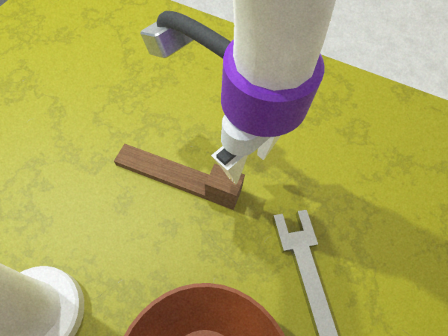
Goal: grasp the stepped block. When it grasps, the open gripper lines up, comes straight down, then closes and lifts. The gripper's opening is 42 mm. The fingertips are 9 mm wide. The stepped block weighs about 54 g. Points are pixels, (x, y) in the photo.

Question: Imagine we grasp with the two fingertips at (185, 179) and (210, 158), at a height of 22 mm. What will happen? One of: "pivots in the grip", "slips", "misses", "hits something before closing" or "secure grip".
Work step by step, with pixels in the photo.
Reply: Way in: clear.
Between the pads: nothing. They close 10 mm short of it.
Answer: misses
